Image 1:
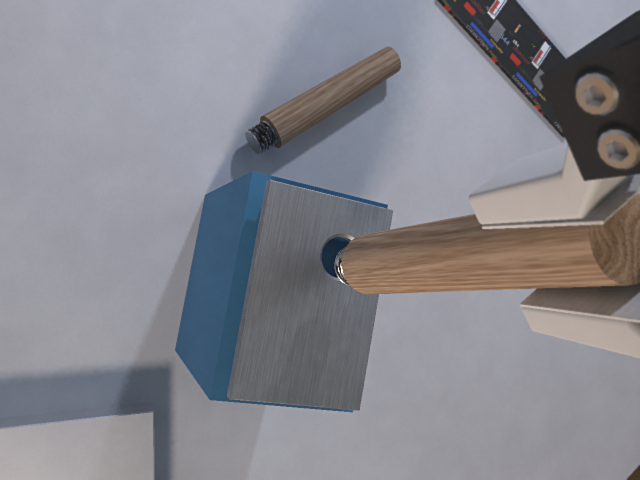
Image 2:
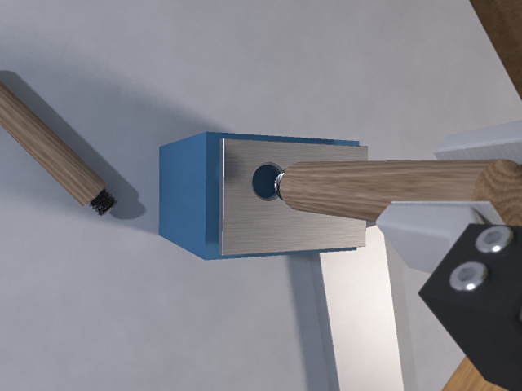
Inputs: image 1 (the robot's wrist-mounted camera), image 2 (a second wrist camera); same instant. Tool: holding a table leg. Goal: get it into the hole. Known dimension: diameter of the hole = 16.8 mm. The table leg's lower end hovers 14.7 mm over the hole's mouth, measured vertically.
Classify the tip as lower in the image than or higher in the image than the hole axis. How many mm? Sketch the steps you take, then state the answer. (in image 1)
Tip at [352, 265], hole at [341, 257]
Gap along the axis ≈ 14.7 mm
Pushed straight in, it lands at [336, 264]
Its miss has a component of 7.6 px toward the bottom of the picture
Scale that way ≈ 2.5 px/mm
Offset = 7.6 / 2.5 = 3.0 mm
So: 3.0 mm lower
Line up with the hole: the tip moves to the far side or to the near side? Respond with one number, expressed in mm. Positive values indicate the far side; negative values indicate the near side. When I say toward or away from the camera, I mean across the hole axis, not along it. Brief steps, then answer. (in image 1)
Image 1: tip at [352, 265], hole at [341, 257]
Image 2: tip at [289, 185], hole at [268, 181]
Let g be the gap along the axis, d the offset away from image 1's camera, and s the offset downward in image 1
s ≈ 3.1 mm
In image 1 it looks 4.2 mm out along the axis: 0.42 g + 0.91 d - 0.02 s = 4.2
In image 2 it looks 9.5 mm out along the axis: 0.45 g - 0.1 d + 0.89 s = 9.5
Solving: g = 14.5 mm, d = -2.0 mm
So: 2.0
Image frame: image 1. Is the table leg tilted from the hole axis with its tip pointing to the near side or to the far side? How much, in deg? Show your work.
If it were straight, the table leg would be seen about 26° from end-on
It's seen about 26° from end-on
Its tail end leans 26 - 26 = 0°
So: 0 degrees
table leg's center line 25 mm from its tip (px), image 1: [386, 262]
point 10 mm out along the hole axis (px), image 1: [352, 257]
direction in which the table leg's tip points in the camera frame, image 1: [-0.36, 0.08, 0.93]
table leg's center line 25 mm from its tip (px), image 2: [315, 187]
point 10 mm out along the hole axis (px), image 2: [278, 181]
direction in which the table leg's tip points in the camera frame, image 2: [-0.33, -0.06, 0.94]
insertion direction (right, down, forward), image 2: [-0.41, -0.04, 0.91]
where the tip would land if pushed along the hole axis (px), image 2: [274, 185]
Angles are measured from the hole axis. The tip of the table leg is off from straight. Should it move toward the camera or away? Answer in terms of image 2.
toward
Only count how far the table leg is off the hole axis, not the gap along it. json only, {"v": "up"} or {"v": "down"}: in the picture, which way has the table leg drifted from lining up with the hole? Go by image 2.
{"v": "down"}
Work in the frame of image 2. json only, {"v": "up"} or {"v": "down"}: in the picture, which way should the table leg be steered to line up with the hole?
{"v": "up"}
